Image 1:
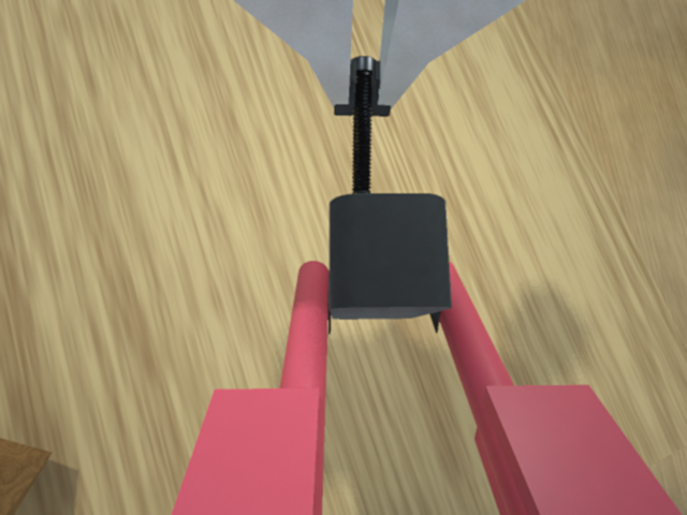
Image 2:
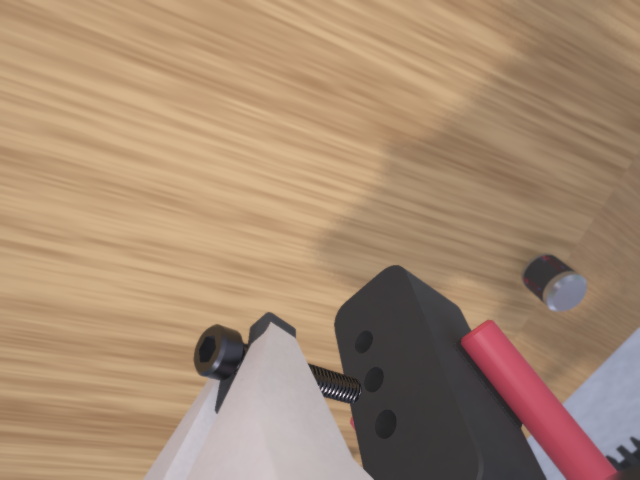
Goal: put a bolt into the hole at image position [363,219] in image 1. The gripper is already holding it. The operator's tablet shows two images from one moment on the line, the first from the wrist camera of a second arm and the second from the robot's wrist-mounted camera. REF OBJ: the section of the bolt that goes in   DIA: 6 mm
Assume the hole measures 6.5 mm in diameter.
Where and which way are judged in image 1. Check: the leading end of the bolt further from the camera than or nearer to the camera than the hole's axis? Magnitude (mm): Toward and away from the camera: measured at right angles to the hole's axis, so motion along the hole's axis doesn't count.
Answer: further, 6 mm
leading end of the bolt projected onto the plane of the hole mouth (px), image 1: (361, 224)
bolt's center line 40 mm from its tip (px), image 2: (207, 349)
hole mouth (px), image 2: (385, 424)
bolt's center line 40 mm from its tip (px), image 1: (363, 62)

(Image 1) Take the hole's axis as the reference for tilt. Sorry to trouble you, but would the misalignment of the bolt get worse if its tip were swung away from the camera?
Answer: Yes
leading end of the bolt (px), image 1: (361, 194)

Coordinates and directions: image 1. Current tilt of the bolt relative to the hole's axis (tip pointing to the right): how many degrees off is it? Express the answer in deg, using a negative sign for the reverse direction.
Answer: -2

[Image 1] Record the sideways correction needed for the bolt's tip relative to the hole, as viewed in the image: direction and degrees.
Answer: Right, 2°
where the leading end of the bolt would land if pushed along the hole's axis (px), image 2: (379, 403)
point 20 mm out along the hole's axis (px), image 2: (322, 396)
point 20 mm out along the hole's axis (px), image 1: (362, 152)
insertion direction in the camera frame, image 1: [0.01, 0.98, -0.19]

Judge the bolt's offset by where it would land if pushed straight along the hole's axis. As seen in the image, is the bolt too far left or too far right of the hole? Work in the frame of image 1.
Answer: Too far left
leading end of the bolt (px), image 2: (352, 390)

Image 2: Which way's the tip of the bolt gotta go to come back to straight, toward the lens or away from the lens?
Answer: Toward

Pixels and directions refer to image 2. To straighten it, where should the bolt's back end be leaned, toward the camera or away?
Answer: It should be leaned away from the camera.
